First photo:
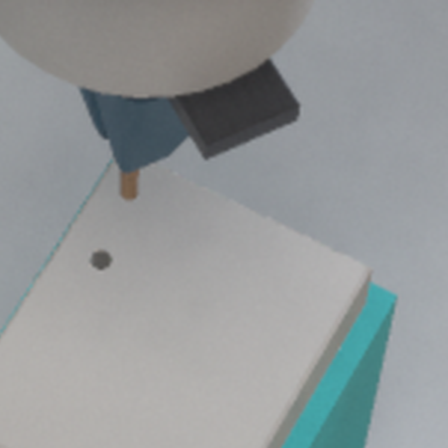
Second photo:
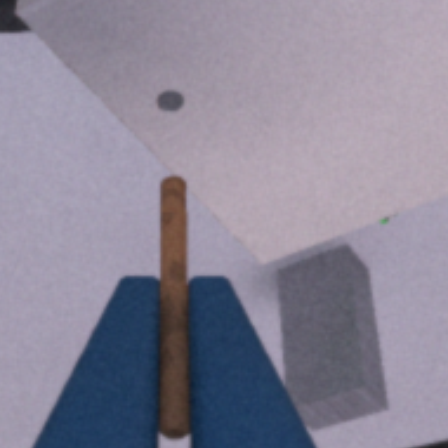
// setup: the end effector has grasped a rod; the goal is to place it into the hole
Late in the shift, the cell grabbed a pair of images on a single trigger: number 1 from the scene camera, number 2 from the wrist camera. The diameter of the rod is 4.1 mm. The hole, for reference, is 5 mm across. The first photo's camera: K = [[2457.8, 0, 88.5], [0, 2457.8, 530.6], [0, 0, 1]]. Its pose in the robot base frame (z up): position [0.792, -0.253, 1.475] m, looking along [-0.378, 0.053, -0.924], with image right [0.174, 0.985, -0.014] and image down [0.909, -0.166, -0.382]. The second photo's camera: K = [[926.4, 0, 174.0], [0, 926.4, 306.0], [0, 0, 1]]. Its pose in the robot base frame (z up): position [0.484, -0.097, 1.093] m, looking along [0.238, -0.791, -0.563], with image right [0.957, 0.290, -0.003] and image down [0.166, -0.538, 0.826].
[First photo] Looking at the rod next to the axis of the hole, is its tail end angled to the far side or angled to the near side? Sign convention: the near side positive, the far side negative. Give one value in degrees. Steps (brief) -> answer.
Tip at (129, 193)
10 mm back along its center line: (129, 170)
If it were straight, that would be at (129, 170)
The difference has a component of 0.3 px to the near side
At about 3.93 px/mm, that's 0.3 / 3.93 = 0.1 mm
Its tail end leans asin(0.1 / 10) = 1° that way, so its tip points to the far side
So: 1
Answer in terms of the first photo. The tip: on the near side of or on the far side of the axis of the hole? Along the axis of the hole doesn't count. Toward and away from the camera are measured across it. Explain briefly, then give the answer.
The first photo: tip at (129, 193), hole at (100, 259)
The second photo: tip at (173, 182), hole at (170, 101)
Let g be the gap along the axis, d the offset away from the first photo's camera, and s the offset to the right in the first photo
s ≈ 6.7 mm
In the first photo it looks 14.6 mm out along the axis: 0.48 g + 0.88 d - 0.01 s = 14.6
In the second photo it looks 12.5 mm out along the axis: 0.69 g - 0.32 d - 0.65 s = 12.5
Solving: g = 25.7 mm, d = 2.7 mm
So: Far side
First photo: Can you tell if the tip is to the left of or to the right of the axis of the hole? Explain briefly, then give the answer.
Tip at (129, 193), hole at (100, 259)
Gap along the axis ≈ 25.8 mm
Pushed straight in, it lands at (129, 249)
Its miss has a component of 28.6 px right
Scale that way ≈ 4.27 px/mm
Offset = 28.6 / 4.27 = 6.7 mm
So: Right
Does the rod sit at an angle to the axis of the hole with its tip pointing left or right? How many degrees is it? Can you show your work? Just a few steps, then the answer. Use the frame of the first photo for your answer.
Tip at (129, 193)
10 mm back along its center line: (129, 170)
If it were straight, that would be at (129, 170)
The difference has a component of 0.1 px right
At about 4.53 px/mm, that's 0.1 / 4.53 = 0.0 mm
Its tail end leans asin(0.0 / 10) = 0° that way
So: 0°
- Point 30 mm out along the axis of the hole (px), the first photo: (99, 194)
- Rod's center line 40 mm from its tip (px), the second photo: (174, 406)
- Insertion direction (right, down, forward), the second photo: [0.00, -0.83, 0.56]
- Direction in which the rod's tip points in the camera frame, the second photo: [0.00, -0.83, 0.56]
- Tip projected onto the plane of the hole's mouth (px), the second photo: (174, 71)
